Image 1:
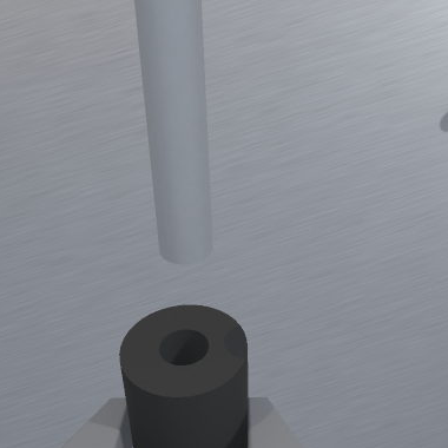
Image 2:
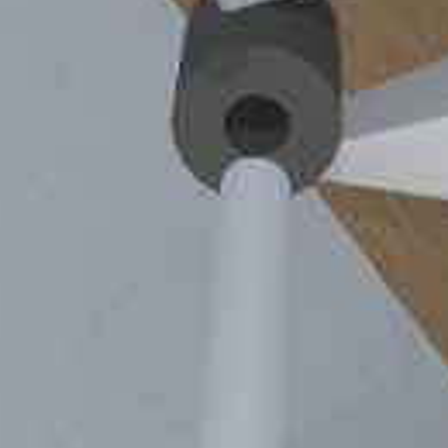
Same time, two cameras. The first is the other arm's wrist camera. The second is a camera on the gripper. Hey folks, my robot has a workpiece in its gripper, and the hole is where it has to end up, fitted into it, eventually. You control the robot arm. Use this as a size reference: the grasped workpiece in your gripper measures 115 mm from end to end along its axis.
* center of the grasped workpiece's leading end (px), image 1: (186, 248)
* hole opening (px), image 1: (183, 346)
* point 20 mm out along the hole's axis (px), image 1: (174, 232)
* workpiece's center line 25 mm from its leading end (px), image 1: (172, 60)
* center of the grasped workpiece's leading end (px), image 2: (255, 189)
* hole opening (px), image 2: (256, 126)
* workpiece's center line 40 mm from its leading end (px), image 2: (240, 417)
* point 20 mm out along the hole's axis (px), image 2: (251, 212)
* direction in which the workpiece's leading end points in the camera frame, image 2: [-0.02, -0.51, 0.86]
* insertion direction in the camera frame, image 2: [-0.02, -0.51, 0.86]
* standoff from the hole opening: 1.8 cm
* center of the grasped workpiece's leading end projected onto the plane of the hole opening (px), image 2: (260, 111)
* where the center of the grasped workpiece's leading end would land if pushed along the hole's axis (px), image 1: (193, 351)

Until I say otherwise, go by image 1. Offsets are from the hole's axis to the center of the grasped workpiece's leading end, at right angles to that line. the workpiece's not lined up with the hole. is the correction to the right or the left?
to the left

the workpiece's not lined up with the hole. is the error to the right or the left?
to the right

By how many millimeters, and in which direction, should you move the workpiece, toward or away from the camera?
1 mm away from the camera
